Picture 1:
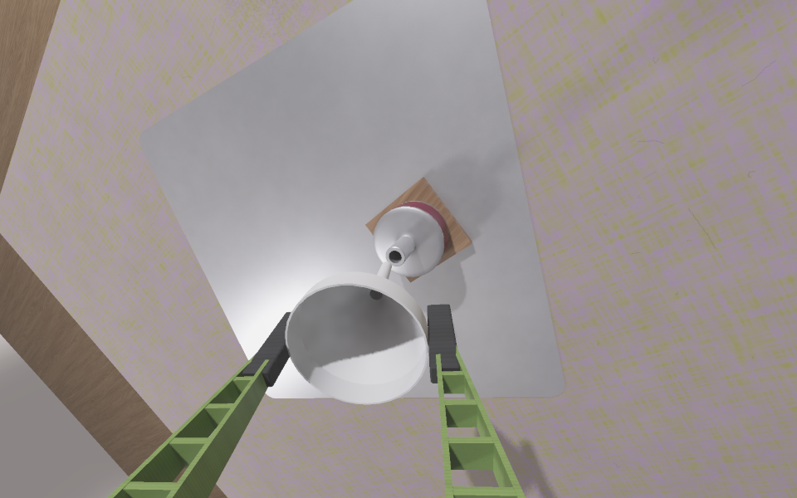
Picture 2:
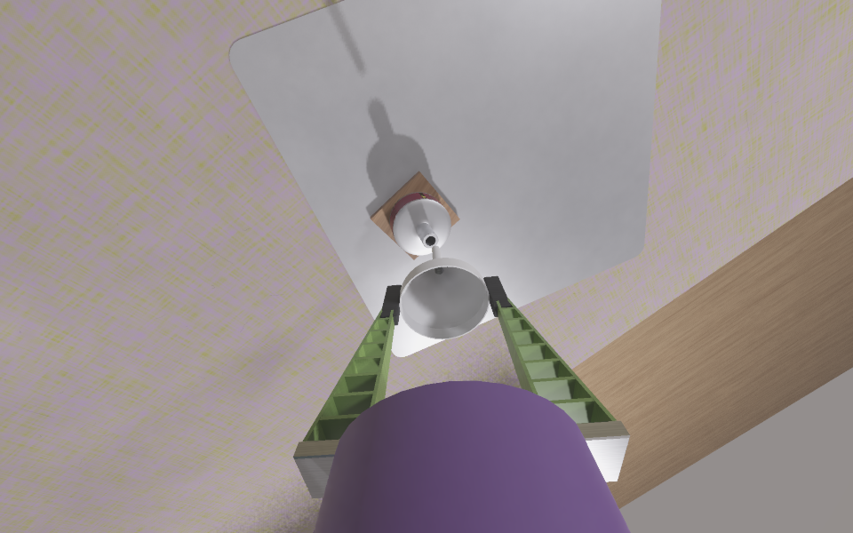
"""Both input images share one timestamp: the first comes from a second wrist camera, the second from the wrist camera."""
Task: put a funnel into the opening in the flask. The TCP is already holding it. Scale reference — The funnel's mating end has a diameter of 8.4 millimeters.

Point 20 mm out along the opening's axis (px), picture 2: (436,250)
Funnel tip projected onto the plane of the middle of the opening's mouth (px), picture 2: (430,241)
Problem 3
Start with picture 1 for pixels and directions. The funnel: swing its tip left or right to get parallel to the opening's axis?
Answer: Right
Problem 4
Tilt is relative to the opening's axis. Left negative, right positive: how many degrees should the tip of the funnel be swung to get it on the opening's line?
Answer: 11°
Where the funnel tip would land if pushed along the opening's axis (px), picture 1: (395,257)
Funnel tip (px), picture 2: (435,249)
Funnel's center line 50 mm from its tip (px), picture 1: (371,306)
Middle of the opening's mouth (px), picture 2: (430,241)
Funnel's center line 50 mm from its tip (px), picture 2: (440,279)
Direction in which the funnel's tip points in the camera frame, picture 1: [0.11, -0.34, 0.93]
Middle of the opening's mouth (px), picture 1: (395,257)
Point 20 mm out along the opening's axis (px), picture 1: (385,267)
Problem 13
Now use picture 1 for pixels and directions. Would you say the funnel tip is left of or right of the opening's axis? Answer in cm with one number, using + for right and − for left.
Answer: -0.01
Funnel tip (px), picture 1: (386,266)
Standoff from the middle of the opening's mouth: 1.72 cm
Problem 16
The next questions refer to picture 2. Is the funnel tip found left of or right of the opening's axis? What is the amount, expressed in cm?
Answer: Right, 0.01 cm
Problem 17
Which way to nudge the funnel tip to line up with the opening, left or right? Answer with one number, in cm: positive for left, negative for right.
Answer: 0.01
